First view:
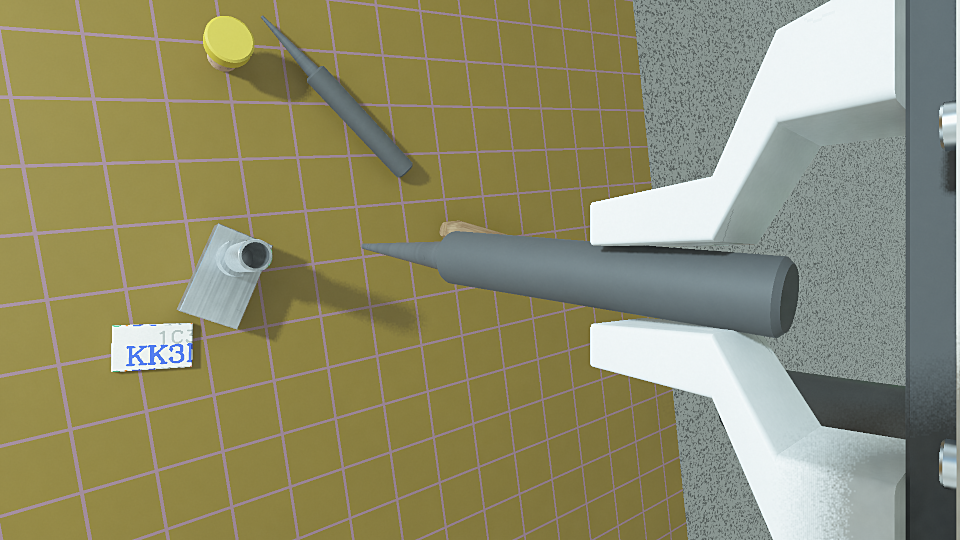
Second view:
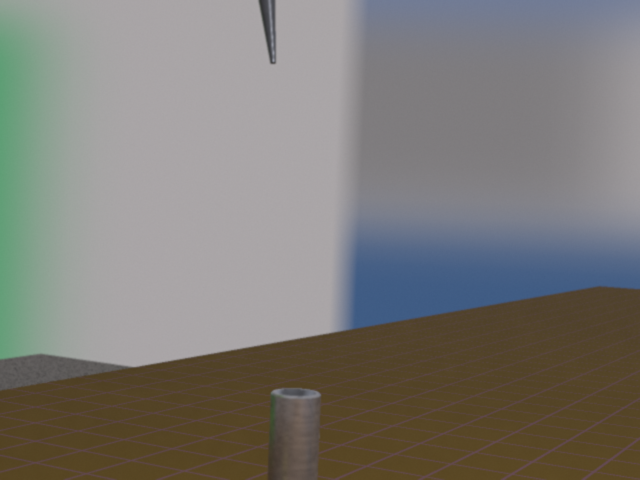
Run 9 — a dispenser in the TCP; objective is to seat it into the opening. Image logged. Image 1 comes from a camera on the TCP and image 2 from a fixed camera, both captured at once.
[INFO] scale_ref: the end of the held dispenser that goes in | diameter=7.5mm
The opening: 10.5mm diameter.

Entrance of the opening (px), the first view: (255, 255)
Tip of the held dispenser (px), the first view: (363, 246)
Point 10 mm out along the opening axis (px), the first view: (260, 254)
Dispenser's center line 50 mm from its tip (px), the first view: (502, 263)
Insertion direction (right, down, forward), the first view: [-0.54, 0.01, 0.84]
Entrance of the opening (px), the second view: (295, 392)
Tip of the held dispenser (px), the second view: (273, 63)
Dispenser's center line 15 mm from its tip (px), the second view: (268, 10)
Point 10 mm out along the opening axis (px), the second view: (297, 354)
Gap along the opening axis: 8.57 cm
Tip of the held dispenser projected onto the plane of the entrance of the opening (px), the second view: (260, 385)
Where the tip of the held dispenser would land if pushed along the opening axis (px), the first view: (288, 256)

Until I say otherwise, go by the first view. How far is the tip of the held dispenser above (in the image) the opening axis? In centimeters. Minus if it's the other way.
0.00

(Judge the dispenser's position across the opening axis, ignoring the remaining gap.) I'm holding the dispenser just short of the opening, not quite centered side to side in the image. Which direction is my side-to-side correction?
Leftward.

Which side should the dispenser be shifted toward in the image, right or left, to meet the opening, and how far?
Left, 12.4 mm

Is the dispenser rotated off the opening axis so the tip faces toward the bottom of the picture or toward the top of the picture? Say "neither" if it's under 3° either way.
Up

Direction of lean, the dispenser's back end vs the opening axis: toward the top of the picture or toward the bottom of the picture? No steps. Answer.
Down

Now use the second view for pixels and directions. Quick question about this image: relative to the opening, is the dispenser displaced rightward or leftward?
It's displaced leftward.
